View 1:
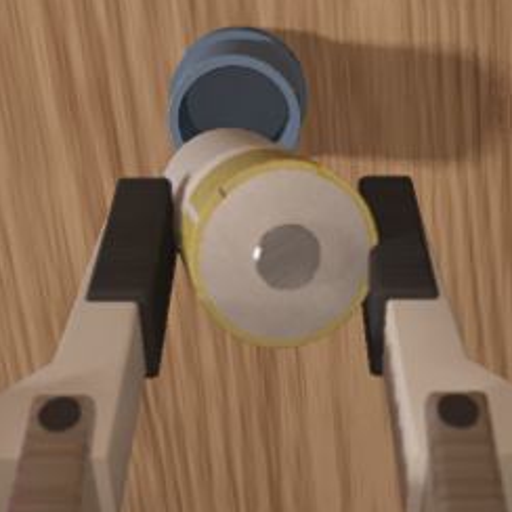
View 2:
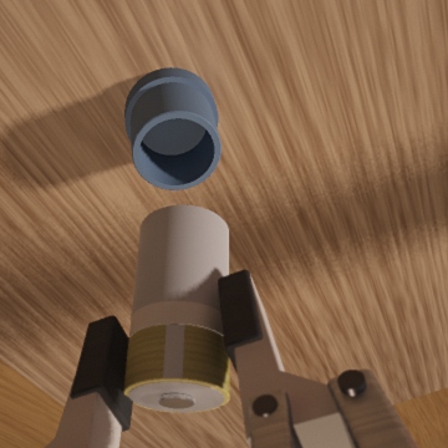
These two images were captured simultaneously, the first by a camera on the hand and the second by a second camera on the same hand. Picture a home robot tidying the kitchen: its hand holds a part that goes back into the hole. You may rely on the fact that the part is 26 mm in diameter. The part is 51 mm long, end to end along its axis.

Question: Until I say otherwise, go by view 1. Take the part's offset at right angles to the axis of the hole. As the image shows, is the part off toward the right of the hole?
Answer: Yes

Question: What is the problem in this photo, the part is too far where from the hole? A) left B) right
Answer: B

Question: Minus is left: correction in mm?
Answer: -1 mm

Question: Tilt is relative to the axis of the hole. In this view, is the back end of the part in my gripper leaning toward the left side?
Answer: No

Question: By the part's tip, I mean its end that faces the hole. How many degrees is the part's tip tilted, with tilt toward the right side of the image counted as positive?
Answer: -10°

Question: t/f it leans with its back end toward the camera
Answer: true

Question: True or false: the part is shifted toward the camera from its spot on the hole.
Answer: False

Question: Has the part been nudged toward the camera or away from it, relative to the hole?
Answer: Away from it
